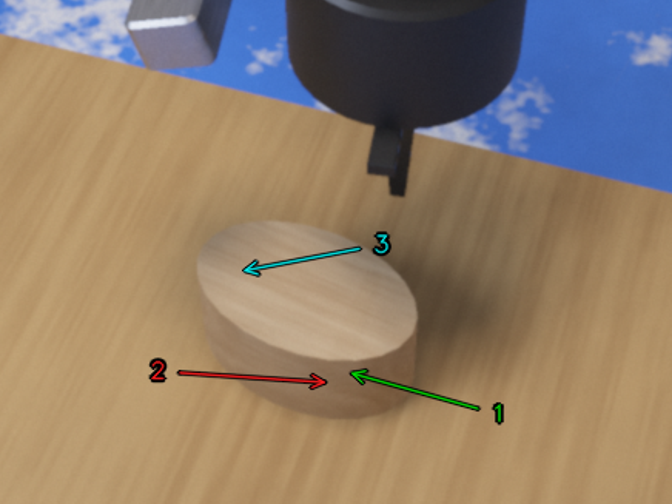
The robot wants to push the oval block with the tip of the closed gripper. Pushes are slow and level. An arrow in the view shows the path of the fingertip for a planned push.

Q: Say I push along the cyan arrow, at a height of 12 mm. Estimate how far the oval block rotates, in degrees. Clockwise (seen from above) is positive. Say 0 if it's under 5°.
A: -11
